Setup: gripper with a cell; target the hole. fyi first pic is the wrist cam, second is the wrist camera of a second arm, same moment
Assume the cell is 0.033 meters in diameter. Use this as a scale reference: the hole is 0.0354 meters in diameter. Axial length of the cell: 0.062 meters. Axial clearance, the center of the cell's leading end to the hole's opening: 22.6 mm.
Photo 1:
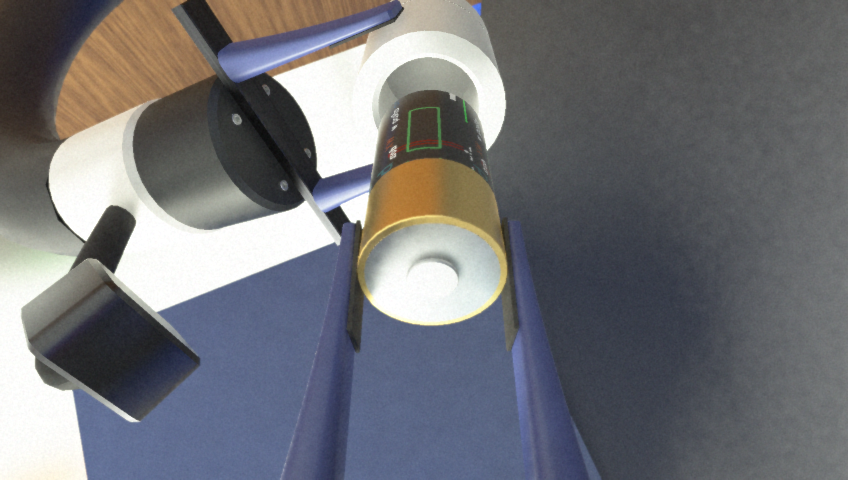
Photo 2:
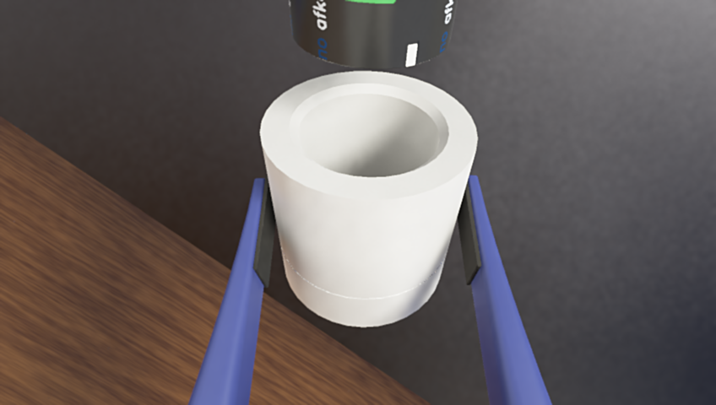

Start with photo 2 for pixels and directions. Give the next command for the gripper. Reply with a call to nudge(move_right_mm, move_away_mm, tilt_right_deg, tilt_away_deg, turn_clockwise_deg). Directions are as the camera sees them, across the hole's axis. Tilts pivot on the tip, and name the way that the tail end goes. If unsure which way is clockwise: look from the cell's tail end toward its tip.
nudge(0.5, -0.8, 0, 0, 0)
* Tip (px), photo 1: (430, 140)
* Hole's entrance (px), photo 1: (428, 110)
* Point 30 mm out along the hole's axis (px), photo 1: (429, 154)
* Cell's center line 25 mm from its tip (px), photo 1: (431, 185)
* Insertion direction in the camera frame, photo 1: [-0.01, -0.65, 0.76]
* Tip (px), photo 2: (371, 31)
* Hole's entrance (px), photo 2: (369, 124)
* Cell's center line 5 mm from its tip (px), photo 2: (372, 6)
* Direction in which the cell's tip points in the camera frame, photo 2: [-0.03, 0.69, 0.73]
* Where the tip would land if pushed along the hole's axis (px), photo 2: (367, 122)
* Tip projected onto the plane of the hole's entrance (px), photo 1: (430, 108)
